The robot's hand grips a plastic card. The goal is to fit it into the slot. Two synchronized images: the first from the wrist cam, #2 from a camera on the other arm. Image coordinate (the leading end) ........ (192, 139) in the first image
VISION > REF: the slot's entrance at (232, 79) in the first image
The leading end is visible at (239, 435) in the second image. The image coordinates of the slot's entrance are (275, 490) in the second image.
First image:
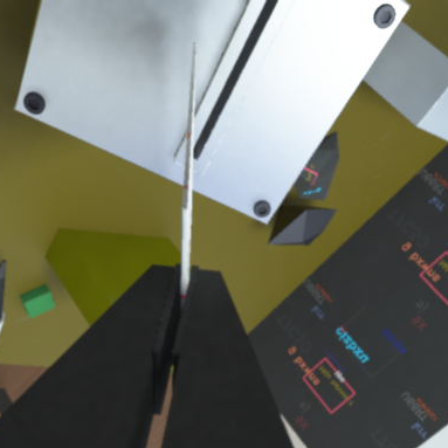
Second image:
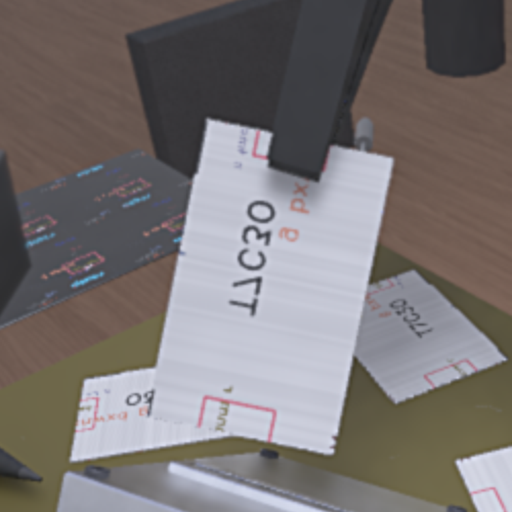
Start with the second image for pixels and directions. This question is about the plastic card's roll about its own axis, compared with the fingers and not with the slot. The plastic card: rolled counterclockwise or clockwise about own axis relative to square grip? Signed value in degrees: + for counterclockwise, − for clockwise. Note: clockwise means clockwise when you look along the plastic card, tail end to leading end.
0
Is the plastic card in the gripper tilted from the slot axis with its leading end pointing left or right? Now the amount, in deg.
0°
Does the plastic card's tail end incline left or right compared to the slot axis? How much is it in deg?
0°
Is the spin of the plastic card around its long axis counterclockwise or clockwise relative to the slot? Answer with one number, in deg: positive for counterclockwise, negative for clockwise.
24
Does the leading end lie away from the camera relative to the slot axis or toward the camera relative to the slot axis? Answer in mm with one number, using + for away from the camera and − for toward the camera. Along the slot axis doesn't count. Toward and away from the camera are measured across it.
13.8
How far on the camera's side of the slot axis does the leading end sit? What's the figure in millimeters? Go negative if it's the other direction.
-13.8
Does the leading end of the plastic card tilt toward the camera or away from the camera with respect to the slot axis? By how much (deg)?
toward, 1°
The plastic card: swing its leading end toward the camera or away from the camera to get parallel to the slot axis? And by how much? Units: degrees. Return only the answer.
away, 1°
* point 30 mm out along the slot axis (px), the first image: (238, 119)
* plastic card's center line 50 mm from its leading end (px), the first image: (187, 229)
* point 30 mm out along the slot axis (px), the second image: (297, 383)
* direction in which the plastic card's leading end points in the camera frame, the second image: [-0.20, 0.98, 0.03]
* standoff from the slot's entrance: 10.6 mm
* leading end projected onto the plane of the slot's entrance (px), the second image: (232, 471)
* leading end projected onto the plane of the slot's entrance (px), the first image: (192, 125)
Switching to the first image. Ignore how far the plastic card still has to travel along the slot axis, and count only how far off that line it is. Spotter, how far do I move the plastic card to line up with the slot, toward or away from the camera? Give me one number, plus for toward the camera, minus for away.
+13.0 mm
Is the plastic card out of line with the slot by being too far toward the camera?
No
